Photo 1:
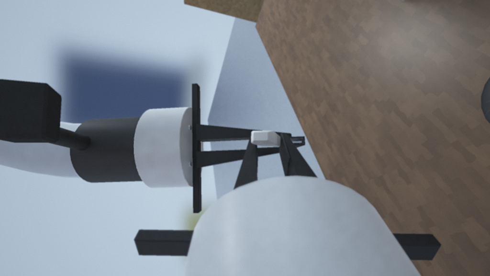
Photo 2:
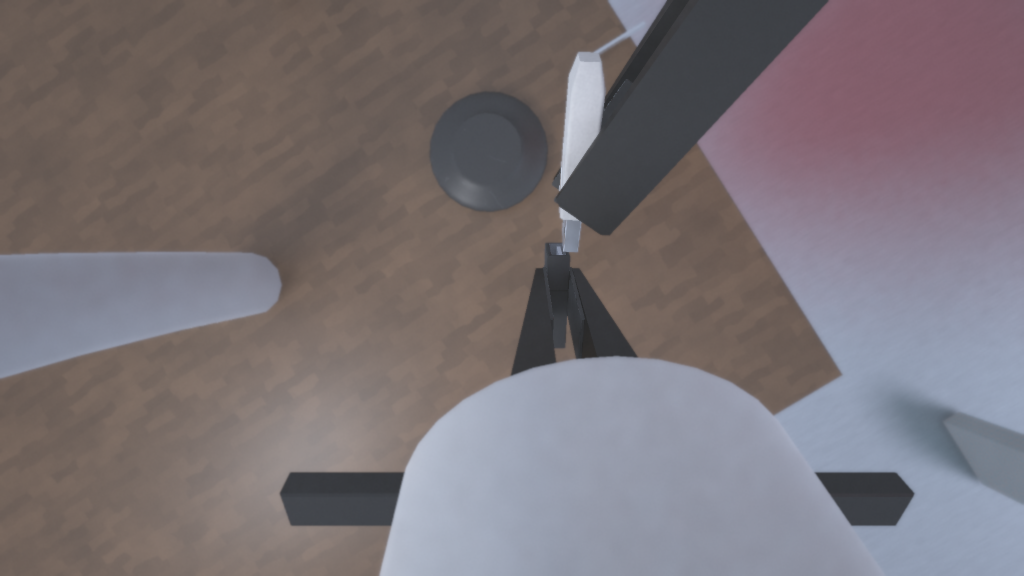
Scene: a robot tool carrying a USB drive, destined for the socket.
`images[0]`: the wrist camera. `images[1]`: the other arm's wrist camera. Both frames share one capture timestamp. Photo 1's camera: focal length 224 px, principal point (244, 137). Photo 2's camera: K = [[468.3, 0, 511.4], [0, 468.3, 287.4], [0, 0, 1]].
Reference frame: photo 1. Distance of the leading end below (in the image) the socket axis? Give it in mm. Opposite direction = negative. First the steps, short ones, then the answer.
Leading end at (273, 142), socket at (296, 140)
Gap along the axis ≈ 10.4 mm
Pushed straight in, it lands at (272, 143)
Its miss has a component of 2.7 px toward the bottom of the picture
Scale that way ≈ 1.12 px/mm
Offset = 2.7 / 1.12 = 2.4 mm
So: 2.4

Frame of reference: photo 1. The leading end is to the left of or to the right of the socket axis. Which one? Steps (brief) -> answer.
Leading end at (273, 142), socket at (296, 140)
Gap along the axis ≈ 10.4 mm
Pushed straight in, it lands at (272, 143)
Its miss has a component of 24.3 px to the left
Scale that way ≈ 1.13 px/mm
Offset = 24.3 / 1.13 = 21.5 mm
So: Left

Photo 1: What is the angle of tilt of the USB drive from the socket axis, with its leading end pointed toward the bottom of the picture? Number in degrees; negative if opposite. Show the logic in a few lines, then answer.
Leading end at (273, 142)
50 mm back along its center line: (261, 136)
If it were straight, that would be at (283, 134)
The difference has a component of 1.6 px toward the bottom of the picture
At about 1.59 px/mm, that's 1.6 / 1.59 = 1.0 mm
Its back end leans asin(1.0 / 50) = 1° that way, so its leading end points toward the top of the picture
So: -1

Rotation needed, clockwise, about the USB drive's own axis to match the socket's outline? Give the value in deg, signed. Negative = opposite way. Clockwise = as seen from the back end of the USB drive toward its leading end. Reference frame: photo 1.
-3

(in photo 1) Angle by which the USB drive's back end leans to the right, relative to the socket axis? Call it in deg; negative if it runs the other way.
-15
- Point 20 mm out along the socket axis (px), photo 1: (301, 138)
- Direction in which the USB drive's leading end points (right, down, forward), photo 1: [0.27, 0.09, 0.96]
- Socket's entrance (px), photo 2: (557, 249)
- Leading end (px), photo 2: (569, 241)
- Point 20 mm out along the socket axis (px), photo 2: (559, 195)
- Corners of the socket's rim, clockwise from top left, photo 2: (548, 243), (562, 243), (566, 255), (551, 255)
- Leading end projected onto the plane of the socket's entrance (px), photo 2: (567, 271)

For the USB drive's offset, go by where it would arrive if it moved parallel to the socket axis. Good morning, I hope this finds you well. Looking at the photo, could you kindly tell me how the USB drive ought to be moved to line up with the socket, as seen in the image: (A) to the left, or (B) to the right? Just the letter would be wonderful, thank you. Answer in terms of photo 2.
A

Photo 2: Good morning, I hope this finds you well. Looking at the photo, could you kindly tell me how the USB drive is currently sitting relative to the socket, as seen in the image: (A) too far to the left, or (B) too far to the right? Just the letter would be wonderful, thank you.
B
